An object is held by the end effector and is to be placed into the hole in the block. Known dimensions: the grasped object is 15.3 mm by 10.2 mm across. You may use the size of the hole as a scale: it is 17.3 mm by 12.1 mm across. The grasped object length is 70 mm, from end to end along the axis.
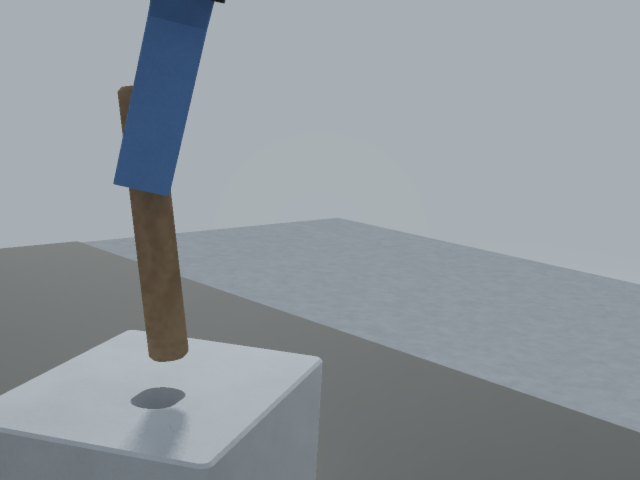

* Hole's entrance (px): (158, 397)
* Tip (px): (169, 355)
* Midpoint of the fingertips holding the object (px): (146, 167)
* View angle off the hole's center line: 70°
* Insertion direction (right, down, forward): [-0.06, 0.98, 0.18]
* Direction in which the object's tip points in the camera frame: [0.09, 0.99, 0.14]
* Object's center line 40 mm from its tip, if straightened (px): (173, 203)
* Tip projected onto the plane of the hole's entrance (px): (168, 399)

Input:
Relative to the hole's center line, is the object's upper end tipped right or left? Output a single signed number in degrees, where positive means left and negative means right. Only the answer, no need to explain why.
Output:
8

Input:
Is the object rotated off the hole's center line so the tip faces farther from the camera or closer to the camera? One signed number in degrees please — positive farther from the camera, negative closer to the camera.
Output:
-4

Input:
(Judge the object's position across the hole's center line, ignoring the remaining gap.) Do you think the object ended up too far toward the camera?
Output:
Yes

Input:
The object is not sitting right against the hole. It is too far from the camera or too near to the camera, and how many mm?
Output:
Too near to the camera, by 1 mm.

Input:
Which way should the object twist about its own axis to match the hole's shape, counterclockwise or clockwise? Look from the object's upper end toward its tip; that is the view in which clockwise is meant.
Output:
Clockwise
